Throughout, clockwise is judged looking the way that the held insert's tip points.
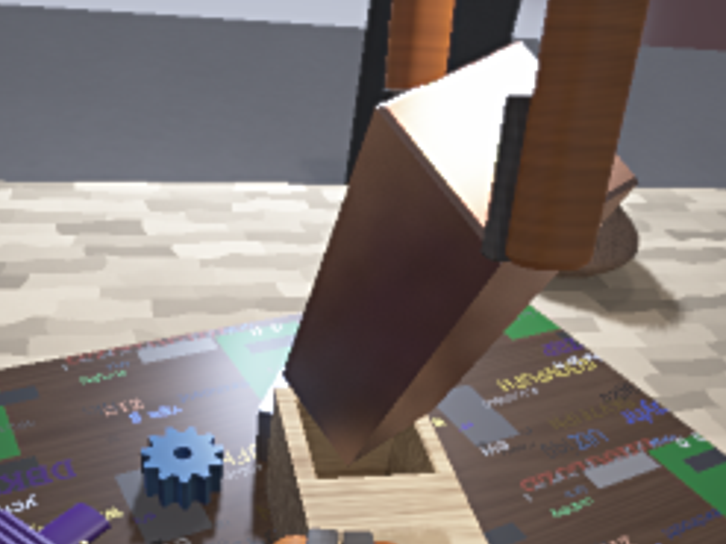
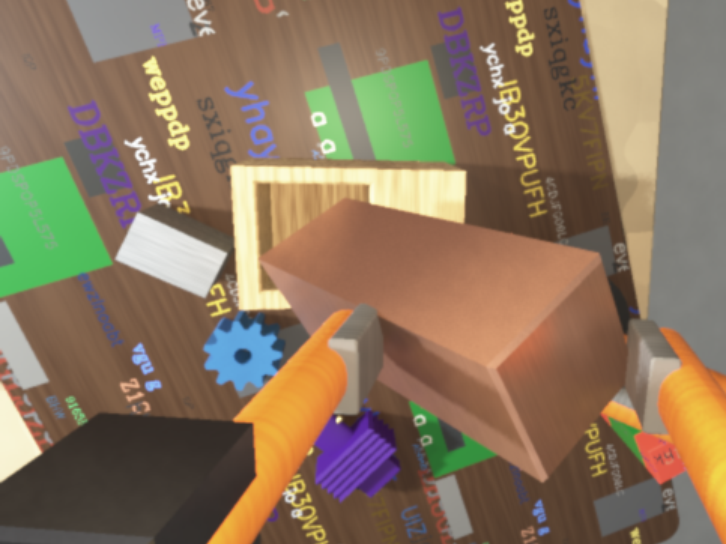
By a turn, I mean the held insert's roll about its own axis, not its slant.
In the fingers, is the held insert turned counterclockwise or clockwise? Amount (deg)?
Counterclockwise, 30°
